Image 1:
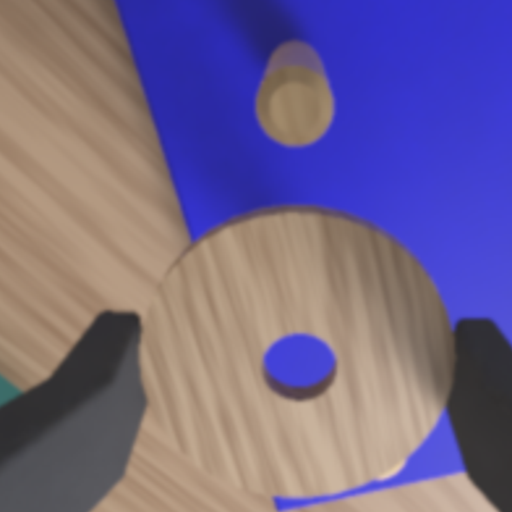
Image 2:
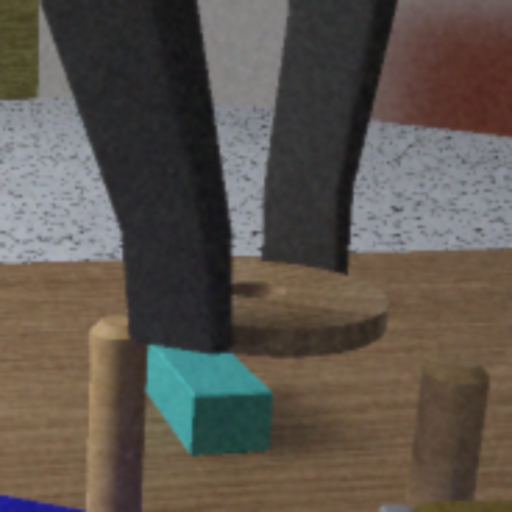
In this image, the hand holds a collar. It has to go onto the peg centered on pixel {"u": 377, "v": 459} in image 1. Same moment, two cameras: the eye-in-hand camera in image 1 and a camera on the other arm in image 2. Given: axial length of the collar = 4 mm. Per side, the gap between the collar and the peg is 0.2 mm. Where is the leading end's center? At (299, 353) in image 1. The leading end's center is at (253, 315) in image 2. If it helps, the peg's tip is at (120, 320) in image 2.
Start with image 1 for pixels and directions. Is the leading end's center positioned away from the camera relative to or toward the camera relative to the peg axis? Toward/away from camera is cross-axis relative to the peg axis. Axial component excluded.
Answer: toward

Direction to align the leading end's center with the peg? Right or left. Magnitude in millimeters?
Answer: right, 9.7 mm

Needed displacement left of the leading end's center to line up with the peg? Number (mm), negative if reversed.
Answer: -9.7

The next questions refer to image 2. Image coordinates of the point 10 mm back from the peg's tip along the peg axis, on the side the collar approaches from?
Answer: (122, 261)

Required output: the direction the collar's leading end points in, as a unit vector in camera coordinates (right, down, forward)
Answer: [-0.01, 0.96, 0.27]

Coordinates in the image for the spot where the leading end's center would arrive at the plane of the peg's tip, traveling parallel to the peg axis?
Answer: (252, 323)

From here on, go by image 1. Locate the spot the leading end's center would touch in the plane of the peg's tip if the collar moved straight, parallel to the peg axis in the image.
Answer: (299, 349)
